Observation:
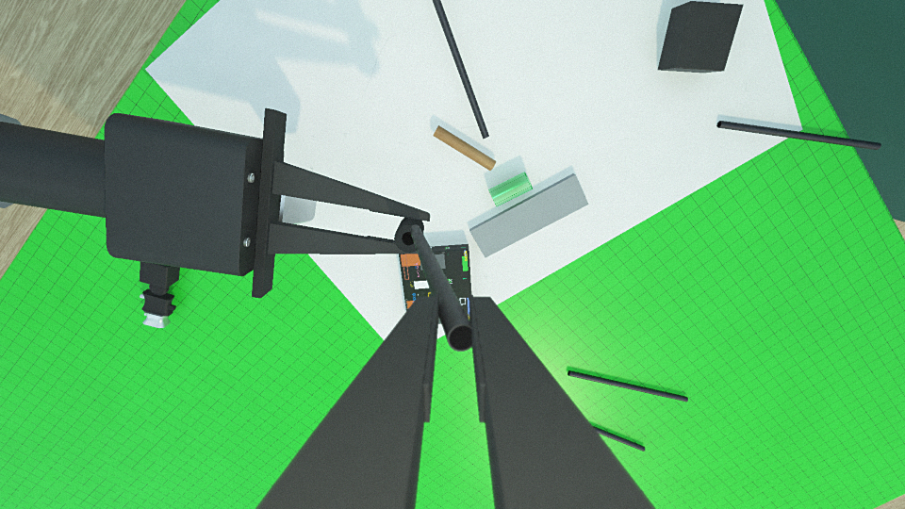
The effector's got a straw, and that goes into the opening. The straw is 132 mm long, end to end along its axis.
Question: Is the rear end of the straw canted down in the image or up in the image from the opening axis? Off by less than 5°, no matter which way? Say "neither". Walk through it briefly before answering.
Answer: Tip at (415, 230)
50 mm back along its center line: (423, 249)
If it were straight, that would be at (410, 252)
The difference has a component of 2.4 px up in the image
At about 2.48 px/mm, that's 2.4 / 2.48 = 1.0 mm
Its rear end leans asin(1.0 / 50) = 1° that way, so its tip points down in the image
=> neither

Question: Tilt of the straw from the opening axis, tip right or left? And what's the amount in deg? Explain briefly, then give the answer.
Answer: Tip at (415, 230)
50 mm back along its center line: (423, 249)
If it were straight, that would be at (410, 252)
The difference has a component of 13.3 px right
At about 2.55 px/mm, that's 13.3 / 2.55 = 5.2 mm
Its rear end leans asin(5.2 / 50) = 6° that way, so its tip points left
=> Left, 6°

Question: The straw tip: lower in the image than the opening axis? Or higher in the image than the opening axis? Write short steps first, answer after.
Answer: Tip at (415, 230), opening at (408, 238)
Gap along the axis ≈ 5.0 mm
Pushed straight in, it lands at (415, 228)
Its miss has a component of 10.2 px up in the image
Scale that way ≈ 1.85 px/mm
Offset = 10.2 / 1.85 = 5.5 mm
=> Higher
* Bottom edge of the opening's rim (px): (408, 245)
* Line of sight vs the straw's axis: 10°
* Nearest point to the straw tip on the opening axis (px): (408, 240)
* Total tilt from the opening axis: 6°
